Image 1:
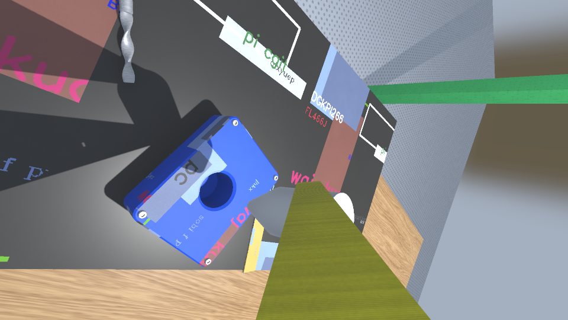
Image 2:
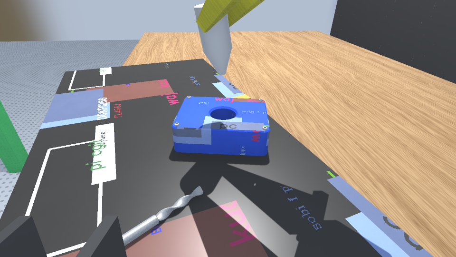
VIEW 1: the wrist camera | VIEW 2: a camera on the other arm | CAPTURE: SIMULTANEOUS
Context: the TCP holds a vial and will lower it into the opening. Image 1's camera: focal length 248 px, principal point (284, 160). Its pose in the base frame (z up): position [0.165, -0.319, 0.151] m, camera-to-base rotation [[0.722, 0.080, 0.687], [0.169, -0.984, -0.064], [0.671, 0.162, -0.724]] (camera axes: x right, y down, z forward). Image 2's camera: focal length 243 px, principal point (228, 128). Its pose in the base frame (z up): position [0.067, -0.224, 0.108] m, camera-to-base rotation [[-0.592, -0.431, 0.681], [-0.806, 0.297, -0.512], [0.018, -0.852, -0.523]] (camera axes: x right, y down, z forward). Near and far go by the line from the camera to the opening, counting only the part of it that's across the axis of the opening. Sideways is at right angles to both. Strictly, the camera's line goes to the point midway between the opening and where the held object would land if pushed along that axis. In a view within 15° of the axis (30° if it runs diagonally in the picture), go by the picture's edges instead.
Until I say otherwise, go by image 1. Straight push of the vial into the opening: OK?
Not yet. Tilt the vial's rear end 11° down in the image, pivoting on its tip. Move the vial 1.5 mm down in the image and 1.4 mm farther from the camera. Then slide it straight in.

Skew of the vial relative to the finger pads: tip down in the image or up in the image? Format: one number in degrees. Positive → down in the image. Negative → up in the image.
12

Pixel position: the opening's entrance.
(218, 190)

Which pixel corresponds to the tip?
(251, 205)

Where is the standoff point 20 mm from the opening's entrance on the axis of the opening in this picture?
(231, 197)

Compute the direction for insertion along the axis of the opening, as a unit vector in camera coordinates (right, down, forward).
[-0.67, -0.16, 0.72]

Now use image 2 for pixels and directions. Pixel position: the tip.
(222, 73)

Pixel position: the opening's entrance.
(223, 112)

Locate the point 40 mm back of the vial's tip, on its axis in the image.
(214, 32)

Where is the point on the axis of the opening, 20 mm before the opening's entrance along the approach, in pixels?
(223, 96)

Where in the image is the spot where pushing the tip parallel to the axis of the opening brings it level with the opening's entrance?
(222, 113)

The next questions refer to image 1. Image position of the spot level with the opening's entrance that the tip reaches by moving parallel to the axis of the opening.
(217, 188)

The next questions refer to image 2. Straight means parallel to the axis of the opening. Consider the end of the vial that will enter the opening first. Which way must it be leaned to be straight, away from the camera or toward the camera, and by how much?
Toward the camera, 2°

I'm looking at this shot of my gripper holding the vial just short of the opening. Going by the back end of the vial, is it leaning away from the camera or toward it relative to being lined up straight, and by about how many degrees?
Toward the camera, 2°
